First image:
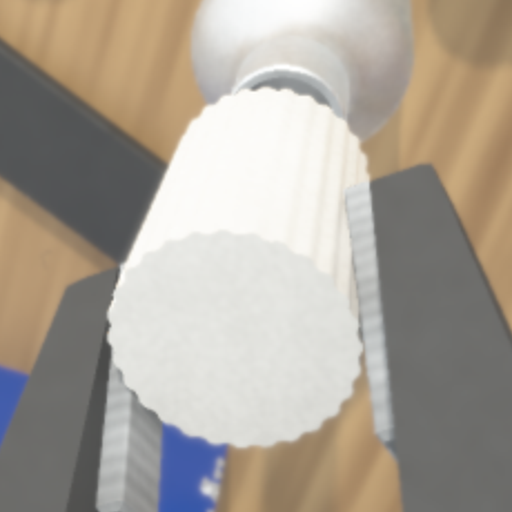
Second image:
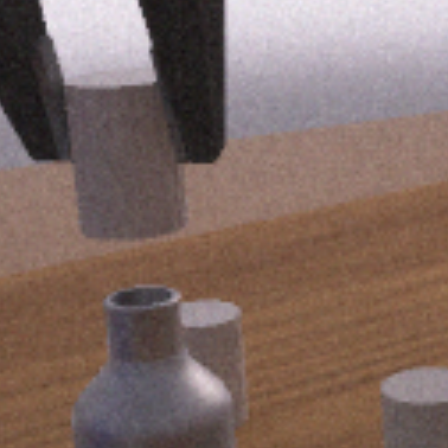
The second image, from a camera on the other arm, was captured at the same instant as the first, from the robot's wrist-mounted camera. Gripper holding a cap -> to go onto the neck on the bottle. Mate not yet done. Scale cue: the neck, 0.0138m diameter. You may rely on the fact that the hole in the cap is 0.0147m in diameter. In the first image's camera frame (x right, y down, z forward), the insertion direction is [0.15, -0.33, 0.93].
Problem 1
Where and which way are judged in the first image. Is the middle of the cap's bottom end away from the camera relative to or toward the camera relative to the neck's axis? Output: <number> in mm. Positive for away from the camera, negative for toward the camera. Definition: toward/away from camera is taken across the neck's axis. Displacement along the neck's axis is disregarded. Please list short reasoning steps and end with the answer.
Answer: The first image: leading end at [271, 177], neck at [285, 123]
The second image: leading end at [134, 225], neck at [141, 297]
Let g be the gap along the axis, d the offset away from the first image's camera, and s the offset to the right in the first image
s ≈ -0.2 mm
In the first image it looks 5.5 mm out along the axis: 0.43 g + 0.9 d = 5.5
In the second image it looks 12.8 mm out along the axis: 0.95 g - 0.15 d - 0.26 s = 12.8
Solving: g = 13.4 mm, d = -0.3 mm
Answer: -0.3

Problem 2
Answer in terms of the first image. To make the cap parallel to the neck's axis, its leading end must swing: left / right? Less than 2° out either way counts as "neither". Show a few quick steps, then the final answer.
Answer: Leading end at [271, 177]
20 mm back along its center line: [244, 292]
If it were straight, that would be at [244, 292]
The difference has a component of 0.7 px left
At about 12.31 px/mm, that's 0.7 / 12.31 = 0.1 mm
Its tail end leans asin(0.1 / 20) = 0° that way
Answer: neither

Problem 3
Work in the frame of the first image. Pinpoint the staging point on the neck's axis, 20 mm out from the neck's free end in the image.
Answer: [264, 213]

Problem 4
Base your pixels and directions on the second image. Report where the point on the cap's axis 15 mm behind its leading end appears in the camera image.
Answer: [126, 143]

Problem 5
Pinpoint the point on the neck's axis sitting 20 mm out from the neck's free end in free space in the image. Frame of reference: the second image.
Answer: [130, 189]

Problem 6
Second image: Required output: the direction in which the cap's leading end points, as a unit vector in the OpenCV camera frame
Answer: [0.05, 0.96, 0.29]

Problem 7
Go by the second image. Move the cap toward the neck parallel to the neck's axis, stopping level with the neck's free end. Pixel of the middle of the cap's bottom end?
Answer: [141, 296]

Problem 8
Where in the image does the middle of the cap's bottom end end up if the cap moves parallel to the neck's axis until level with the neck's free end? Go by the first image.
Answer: [283, 121]

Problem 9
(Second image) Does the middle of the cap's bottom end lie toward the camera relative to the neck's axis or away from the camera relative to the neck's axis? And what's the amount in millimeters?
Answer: away, 0.3 mm
